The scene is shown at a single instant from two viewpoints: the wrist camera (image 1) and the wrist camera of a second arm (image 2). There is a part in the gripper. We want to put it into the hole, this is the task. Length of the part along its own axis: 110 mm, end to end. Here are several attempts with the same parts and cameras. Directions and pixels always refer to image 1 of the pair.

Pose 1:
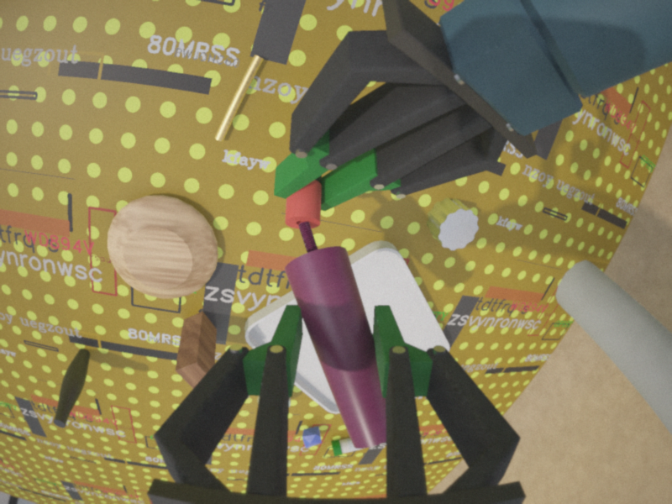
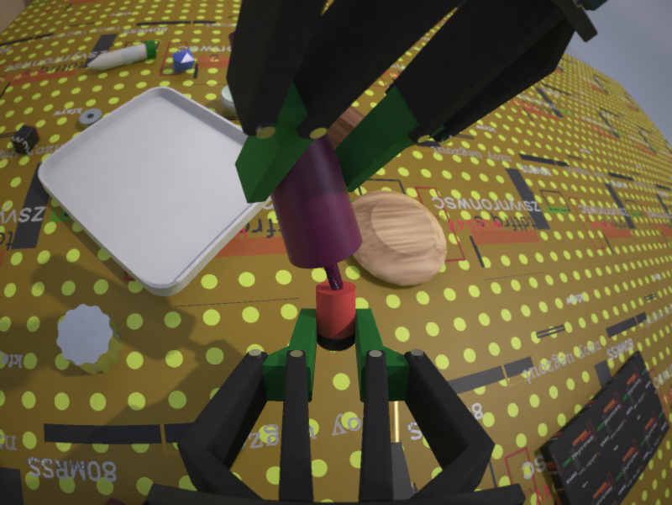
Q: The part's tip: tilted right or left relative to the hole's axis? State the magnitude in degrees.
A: Left, 19°
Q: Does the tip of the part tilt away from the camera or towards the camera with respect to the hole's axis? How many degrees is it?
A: Away, 3°
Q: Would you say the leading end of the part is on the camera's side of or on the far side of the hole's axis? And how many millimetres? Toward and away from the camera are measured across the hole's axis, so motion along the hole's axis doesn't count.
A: Camera's side, 1.8 mm
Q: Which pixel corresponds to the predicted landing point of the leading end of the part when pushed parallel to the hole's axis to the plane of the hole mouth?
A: (303, 221)

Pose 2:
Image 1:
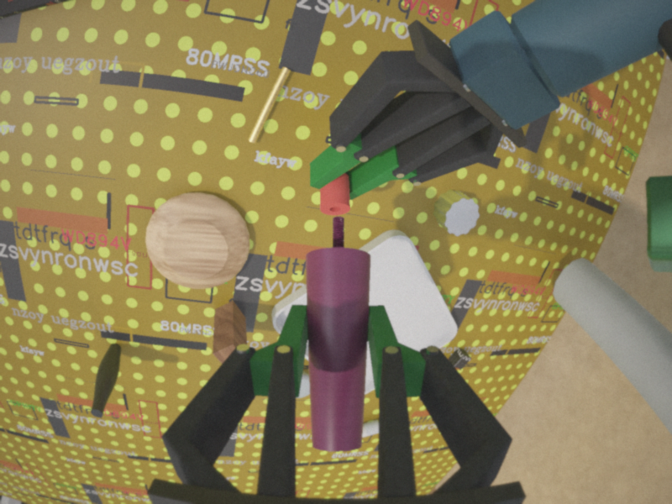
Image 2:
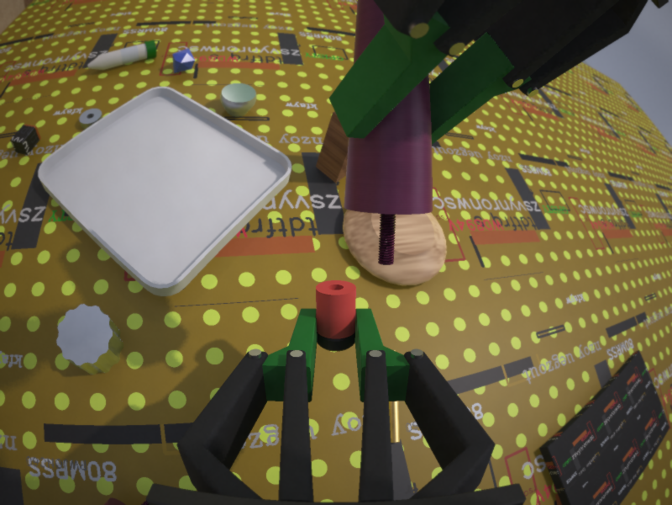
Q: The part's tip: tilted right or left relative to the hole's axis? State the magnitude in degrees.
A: Right, 2°
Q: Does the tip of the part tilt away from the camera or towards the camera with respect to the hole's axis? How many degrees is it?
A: Towards, 1°
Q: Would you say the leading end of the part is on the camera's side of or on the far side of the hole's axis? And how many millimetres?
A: Camera's side, 30.5 mm
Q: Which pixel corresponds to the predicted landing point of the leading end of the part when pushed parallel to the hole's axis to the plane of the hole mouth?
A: (337, 185)

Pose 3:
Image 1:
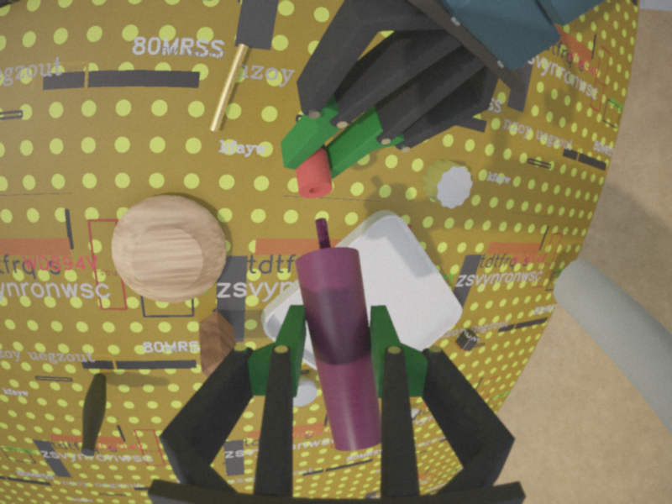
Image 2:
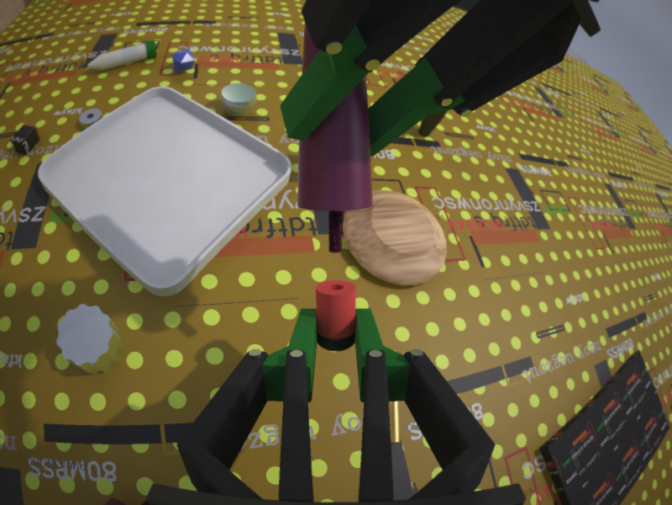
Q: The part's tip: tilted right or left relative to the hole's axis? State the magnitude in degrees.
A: 0°
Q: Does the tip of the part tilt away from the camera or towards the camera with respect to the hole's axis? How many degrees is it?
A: 0°
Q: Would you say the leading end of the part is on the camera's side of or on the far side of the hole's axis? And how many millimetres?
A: Far side, 0.2 mm
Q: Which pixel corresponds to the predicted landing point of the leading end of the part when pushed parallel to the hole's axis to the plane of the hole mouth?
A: (315, 190)
